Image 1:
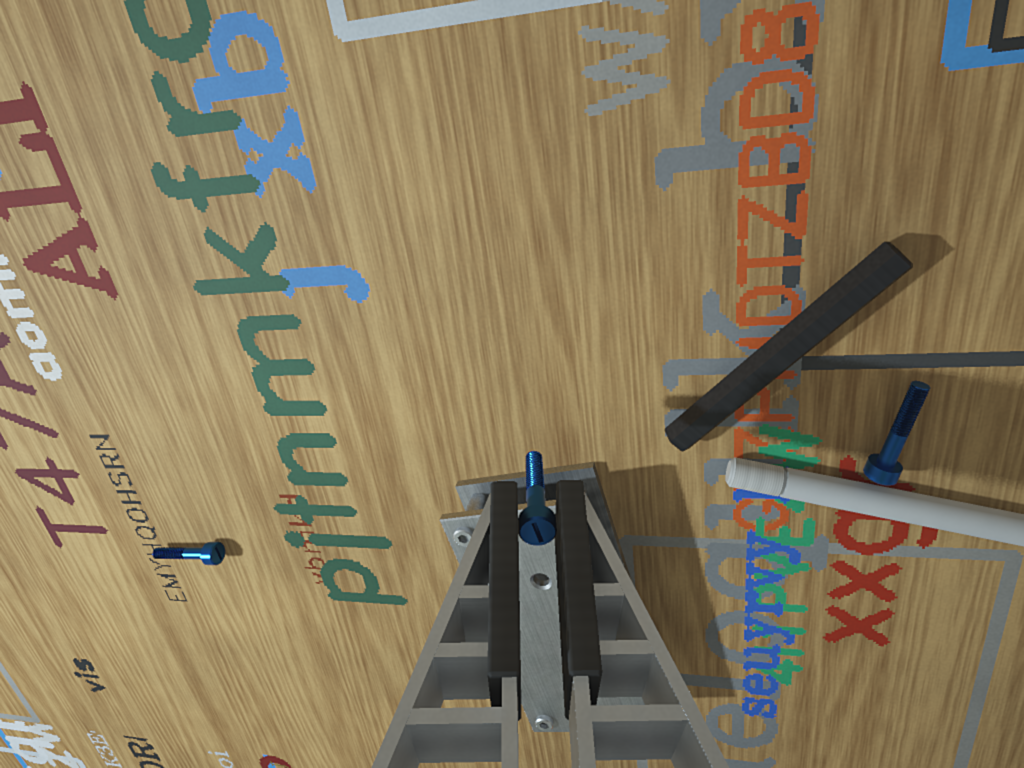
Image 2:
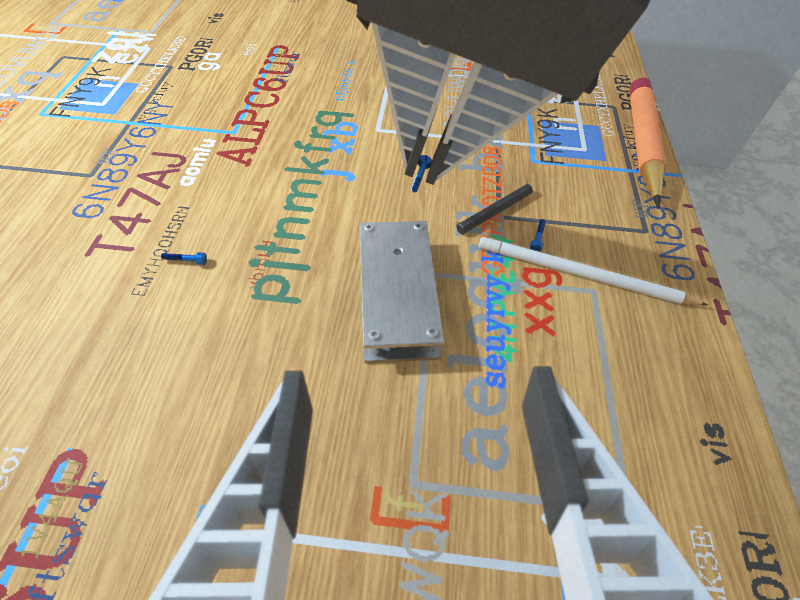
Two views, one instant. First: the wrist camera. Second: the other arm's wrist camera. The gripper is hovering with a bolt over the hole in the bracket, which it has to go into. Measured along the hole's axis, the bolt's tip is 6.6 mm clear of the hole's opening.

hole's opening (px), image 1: [540, 581]
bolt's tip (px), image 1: [533, 457]
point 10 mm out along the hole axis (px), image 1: [533, 609]
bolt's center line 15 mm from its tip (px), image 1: [535, 499]
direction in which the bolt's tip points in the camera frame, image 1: [0.00, -0.49, 0.87]
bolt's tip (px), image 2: [414, 190]
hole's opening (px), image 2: [398, 251]
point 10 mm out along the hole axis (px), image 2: [398, 239]
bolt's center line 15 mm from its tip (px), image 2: [421, 172]
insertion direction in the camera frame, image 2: [-0.03, 0.59, 0.81]
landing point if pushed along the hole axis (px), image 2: [413, 198]
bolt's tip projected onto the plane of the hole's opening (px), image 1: [539, 441]

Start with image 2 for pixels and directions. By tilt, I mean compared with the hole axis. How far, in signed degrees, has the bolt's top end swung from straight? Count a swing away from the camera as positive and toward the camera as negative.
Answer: -3.0°

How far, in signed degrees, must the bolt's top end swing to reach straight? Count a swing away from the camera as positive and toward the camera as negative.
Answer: +3.0°

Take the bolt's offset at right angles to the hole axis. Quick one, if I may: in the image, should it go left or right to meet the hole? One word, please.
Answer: left

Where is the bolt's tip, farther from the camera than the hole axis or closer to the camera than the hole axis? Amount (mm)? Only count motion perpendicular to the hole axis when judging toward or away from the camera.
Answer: 44 mm farther

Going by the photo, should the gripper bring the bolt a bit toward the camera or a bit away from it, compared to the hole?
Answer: A bit toward the camera, 44 mm.

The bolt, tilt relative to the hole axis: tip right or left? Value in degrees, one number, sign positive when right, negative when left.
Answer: -12.2

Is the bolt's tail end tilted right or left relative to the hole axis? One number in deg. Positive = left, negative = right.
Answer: -12.2

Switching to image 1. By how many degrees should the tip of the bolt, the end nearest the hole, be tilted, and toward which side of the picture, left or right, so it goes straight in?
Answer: 12.4° to the right
